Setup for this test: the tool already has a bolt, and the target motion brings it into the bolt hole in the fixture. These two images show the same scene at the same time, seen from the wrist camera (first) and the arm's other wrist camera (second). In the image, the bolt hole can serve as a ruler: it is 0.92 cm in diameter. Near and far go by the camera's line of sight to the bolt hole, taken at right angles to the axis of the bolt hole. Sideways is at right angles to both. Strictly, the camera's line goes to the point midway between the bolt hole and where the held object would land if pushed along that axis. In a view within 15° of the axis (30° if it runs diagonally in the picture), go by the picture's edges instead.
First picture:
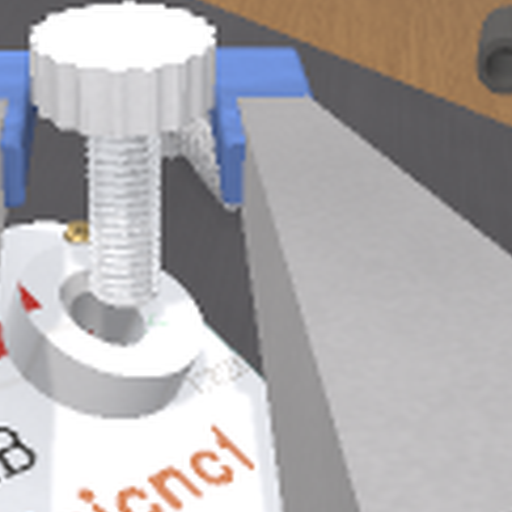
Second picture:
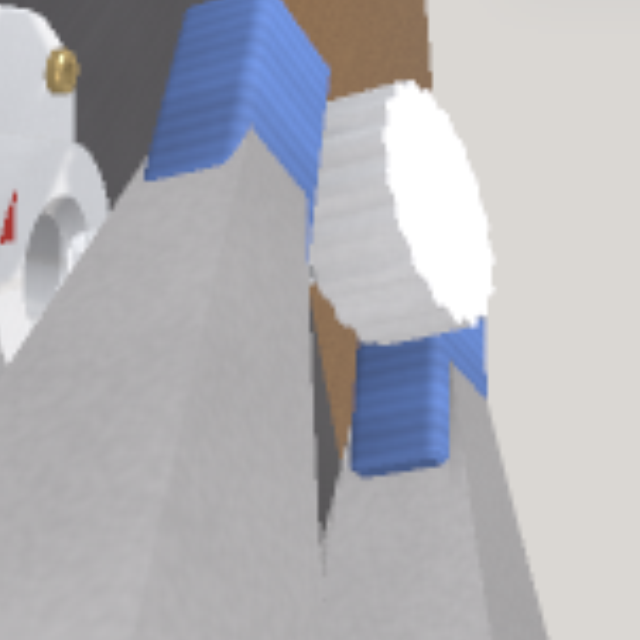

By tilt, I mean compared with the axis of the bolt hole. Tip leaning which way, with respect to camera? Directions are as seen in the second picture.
Away from the camera.
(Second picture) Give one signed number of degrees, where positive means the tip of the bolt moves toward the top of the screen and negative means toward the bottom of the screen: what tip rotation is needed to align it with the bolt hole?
16
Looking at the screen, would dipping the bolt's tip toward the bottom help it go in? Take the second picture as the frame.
No
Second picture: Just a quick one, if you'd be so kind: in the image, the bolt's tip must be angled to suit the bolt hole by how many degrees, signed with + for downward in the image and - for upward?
-16°
